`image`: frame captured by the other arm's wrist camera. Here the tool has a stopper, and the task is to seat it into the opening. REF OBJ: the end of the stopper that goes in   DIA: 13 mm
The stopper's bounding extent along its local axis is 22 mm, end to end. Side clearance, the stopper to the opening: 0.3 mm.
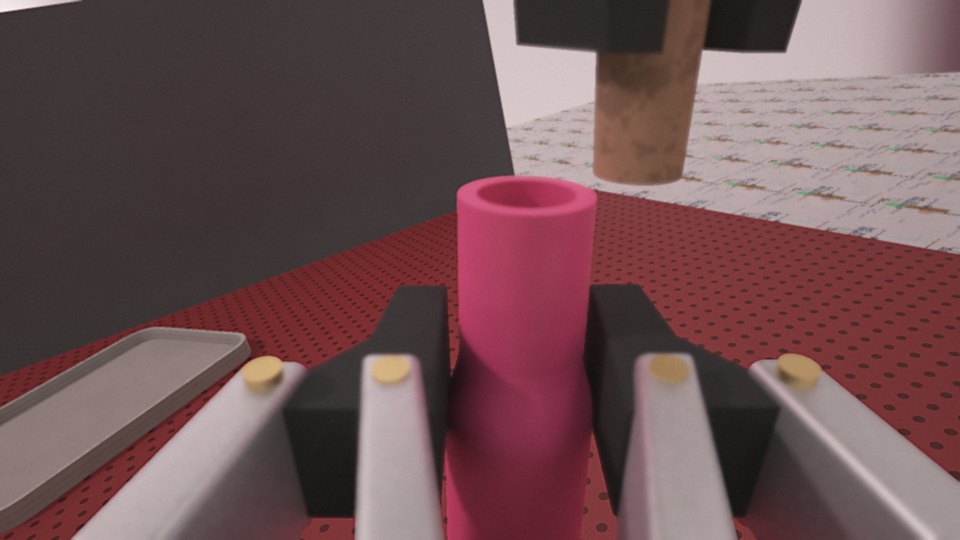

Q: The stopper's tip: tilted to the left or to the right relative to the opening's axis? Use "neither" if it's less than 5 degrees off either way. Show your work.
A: Tip at (636, 173)
10 mm back along its center line: (643, 100)
If it were straight, that would be at (645, 100)
The difference has a component of 1.9 px to the left
At about 7.64 px/mm, that's 1.9 / 7.64 = 0.2 mm
Its back end leans asin(0.2 / 10) = 1° that way, so its tip points to the right
Answer: neither
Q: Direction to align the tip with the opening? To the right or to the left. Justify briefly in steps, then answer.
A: Tip at (636, 173), opening at (526, 193)
Gap along the axis ≈ 1.4 mm
Pushed straight in, it lands at (635, 183)
Its miss has a component of 107.8 px to the right
Scale that way ≈ 7.31 px/mm
Offset = 107.8 / 7.31 = 14.7 mm
Answer: left
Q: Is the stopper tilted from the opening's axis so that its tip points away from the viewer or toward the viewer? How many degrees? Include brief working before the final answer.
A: Tip at (636, 173)
10 mm back along its center line: (643, 100)
If it were straight, that would be at (645, 100)
The difference has a component of 0.1 px toward the viewer
At about 1.12 px/mm, that's 0.1 / 1.12 = 0.1 mm
Its back end leans asin(0.1 / 10) = 1° that way, so its tip points away from the viewer
Answer: away, 1 degree
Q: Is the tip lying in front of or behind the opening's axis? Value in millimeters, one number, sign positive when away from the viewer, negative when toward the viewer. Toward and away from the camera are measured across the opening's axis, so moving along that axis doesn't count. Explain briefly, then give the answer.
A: Tip at (636, 173), opening at (526, 193)
Gap along the axis ≈ 1.4 mm
Pushed straight in, it lands at (635, 183)
Its miss has a component of 15.6 px away from the viewer
Scale that way ≈ 1.94 px/mm
Offset = 15.6 / 1.94 = 8.0 mm
Answer: 8.0
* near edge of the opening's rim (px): (520, 208)
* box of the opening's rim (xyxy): [476, 180, 577, 208]
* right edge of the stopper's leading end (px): (681, 174)
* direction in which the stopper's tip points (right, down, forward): [0.02, 0.91, 0.41]
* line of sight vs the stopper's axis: 76 degrees
